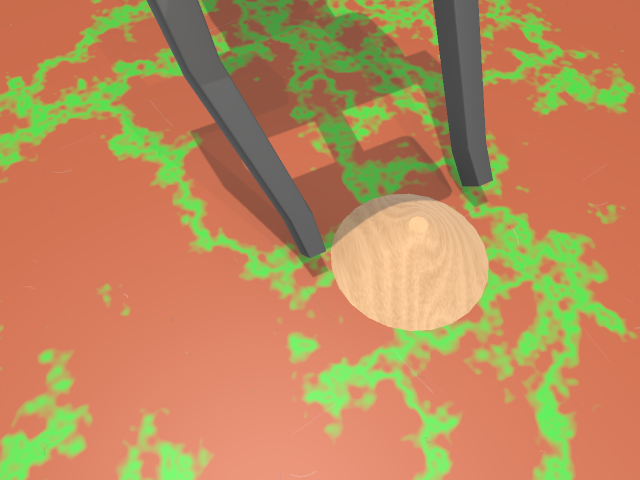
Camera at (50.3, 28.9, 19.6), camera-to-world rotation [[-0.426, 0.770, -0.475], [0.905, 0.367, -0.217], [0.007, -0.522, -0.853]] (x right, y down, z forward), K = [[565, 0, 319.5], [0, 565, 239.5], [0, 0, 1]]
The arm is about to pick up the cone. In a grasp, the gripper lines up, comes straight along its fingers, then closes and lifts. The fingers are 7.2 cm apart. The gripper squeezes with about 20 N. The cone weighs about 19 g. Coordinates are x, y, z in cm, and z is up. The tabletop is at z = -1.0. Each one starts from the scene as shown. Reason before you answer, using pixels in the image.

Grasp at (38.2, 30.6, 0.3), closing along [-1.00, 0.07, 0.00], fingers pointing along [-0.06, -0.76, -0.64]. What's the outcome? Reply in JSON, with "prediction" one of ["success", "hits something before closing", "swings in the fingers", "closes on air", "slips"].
Open fingertips: (454, 352) and (520, 208)
Their height above the table: 1.3 cm
Way in: clear.
Between the pads: nothing. They close 0.8 cm short of it.
Answer: {"prediction": "closes on air"}

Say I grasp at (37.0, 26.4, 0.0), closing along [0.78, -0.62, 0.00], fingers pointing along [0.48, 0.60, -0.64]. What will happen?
Open fingertips: (321, 249) and (470, 186)
Their height above the table: 1.0 cm
Way in: clear.
The fingers overlap it by 0.6 cm from their tips.
They meet a corner or a slope.
That's too steep for friction to hold.
Answer: It slips out as the fingers close.
